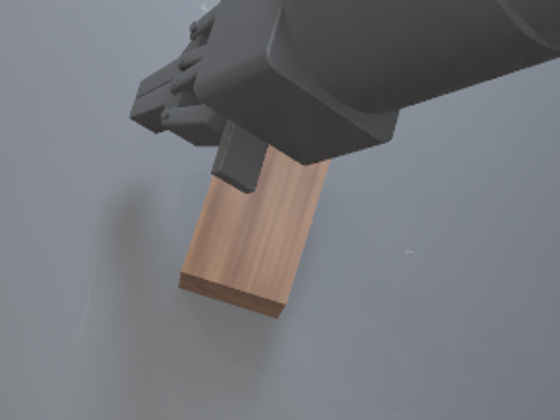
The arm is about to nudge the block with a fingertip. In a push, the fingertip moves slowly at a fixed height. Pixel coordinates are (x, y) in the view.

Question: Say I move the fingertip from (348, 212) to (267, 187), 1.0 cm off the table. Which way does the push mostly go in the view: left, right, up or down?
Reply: left

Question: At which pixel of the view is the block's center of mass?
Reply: (253, 222)

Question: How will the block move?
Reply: It slides, and turns counterclockwise by about 25° (seen from above).
